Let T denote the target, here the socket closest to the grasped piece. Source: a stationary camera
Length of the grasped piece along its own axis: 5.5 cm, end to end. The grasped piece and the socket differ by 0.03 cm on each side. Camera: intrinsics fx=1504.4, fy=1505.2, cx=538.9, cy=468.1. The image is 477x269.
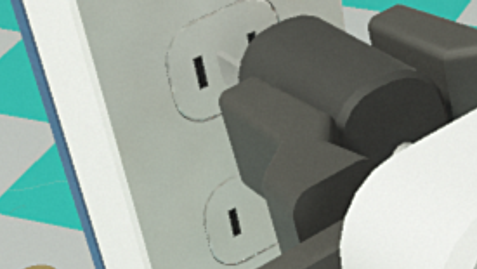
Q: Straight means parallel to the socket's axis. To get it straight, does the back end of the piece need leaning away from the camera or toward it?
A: Away from the camera
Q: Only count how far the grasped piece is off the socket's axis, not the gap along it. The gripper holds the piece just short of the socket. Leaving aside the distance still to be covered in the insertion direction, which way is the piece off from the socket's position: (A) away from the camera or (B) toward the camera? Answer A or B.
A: A
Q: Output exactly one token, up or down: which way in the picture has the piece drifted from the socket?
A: up
